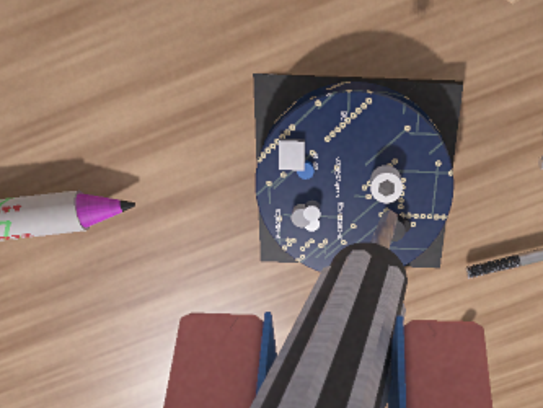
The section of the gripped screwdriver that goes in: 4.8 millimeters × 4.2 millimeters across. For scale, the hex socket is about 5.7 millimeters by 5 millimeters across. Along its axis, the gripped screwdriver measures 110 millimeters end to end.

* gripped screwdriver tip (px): (389, 217)
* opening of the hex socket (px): (386, 188)
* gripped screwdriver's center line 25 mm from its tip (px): (377, 252)
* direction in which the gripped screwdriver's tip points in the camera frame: [0.14, -0.45, 0.88]
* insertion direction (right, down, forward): [-0.03, -0.52, 0.85]
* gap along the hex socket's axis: 24 mm
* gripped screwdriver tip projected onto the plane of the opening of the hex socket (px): (385, 186)
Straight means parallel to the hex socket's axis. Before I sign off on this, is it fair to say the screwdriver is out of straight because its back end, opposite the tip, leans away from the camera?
No
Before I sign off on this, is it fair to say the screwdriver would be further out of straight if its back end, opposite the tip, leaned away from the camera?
No
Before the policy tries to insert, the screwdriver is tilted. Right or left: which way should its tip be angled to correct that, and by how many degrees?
Left, 9 degrees
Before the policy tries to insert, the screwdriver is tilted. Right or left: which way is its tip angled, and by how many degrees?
Right, 9 degrees
